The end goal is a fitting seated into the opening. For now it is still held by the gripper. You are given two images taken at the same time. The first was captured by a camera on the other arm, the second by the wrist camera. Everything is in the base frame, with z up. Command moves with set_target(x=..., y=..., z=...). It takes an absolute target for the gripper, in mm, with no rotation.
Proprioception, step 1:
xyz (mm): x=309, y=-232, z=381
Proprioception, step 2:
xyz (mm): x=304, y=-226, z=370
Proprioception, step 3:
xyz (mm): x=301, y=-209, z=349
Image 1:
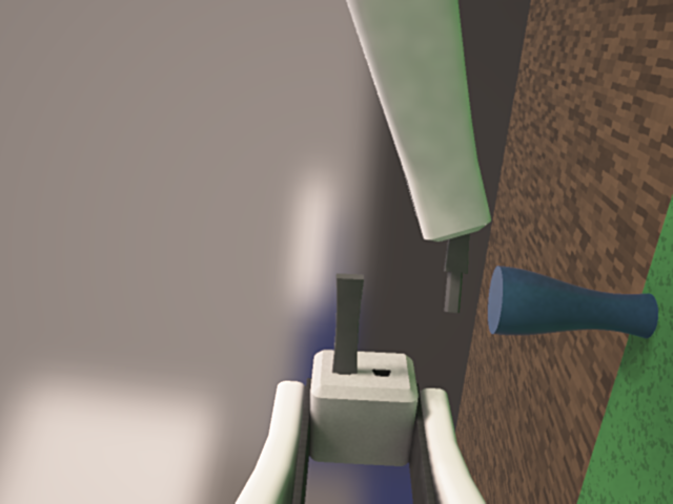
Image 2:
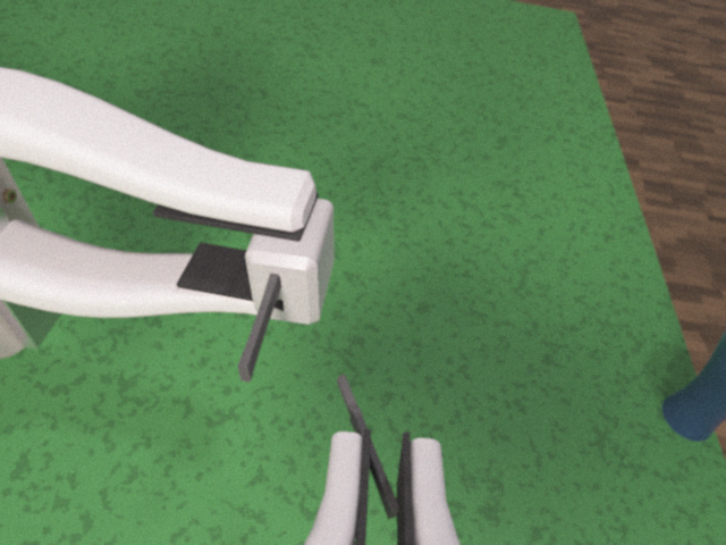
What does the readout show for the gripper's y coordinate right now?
-209 mm
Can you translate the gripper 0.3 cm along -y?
set_target(x=301, y=-212, z=349)
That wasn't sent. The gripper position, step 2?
x=304, y=-226, z=370
